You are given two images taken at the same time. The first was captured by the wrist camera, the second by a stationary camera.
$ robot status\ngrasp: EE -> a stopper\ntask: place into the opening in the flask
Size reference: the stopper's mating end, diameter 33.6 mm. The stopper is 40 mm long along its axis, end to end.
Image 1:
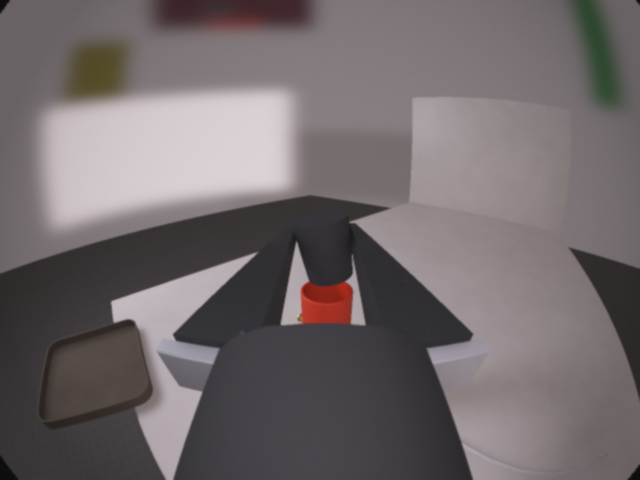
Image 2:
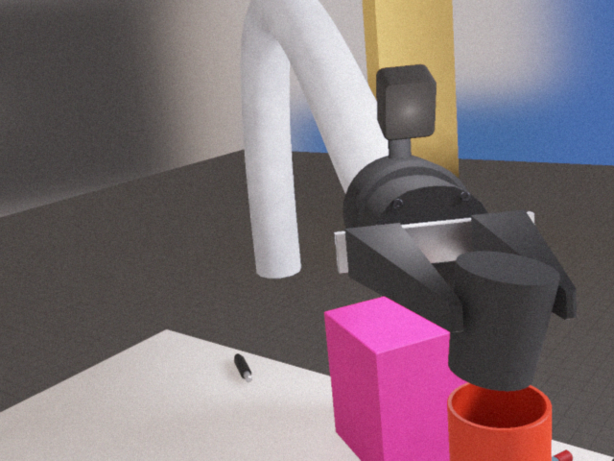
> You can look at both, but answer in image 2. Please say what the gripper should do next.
Tilt the stopper's top 10° left and 3° closer to the camera, pivoting on its lower end. Move the stopper 2.7 mm right and 0.7 mm closer to the camera. Then guide it straight in.
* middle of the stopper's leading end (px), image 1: (330, 274)
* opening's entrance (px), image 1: (326, 289)
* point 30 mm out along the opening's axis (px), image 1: (327, 250)
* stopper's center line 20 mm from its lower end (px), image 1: (325, 247)
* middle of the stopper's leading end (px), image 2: (489, 370)
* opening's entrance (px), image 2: (498, 402)
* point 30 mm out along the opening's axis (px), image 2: (496, 327)
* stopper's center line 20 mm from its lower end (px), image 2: (498, 319)
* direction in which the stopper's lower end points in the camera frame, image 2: [-0.09, 0.96, 0.26]
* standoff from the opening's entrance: 12.8 mm
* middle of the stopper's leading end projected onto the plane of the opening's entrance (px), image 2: (490, 401)
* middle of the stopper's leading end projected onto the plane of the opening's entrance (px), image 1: (330, 290)

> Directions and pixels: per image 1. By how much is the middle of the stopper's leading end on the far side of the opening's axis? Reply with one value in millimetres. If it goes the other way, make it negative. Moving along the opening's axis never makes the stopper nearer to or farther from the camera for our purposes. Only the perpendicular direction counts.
-1.4

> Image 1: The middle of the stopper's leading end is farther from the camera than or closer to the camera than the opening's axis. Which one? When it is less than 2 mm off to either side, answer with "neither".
neither
